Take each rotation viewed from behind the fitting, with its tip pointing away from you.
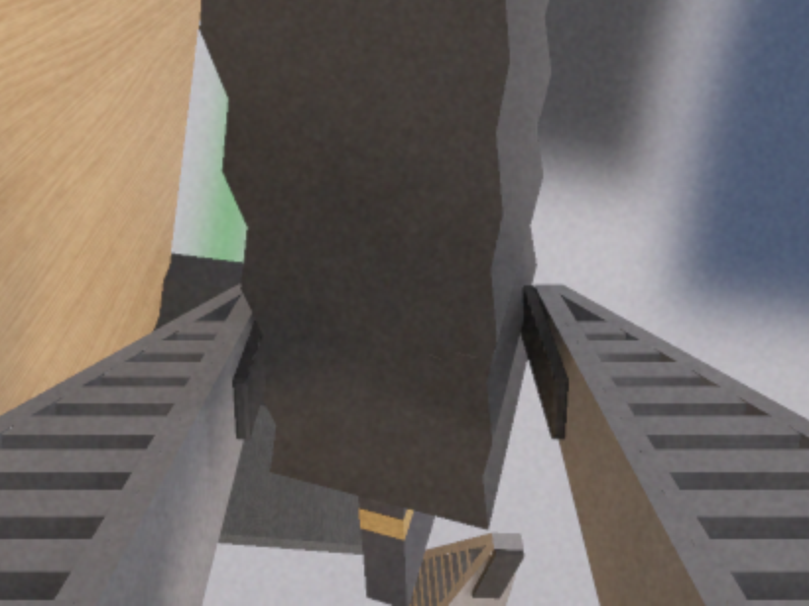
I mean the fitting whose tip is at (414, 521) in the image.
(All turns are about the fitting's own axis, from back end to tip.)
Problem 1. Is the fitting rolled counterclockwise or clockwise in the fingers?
Clockwise
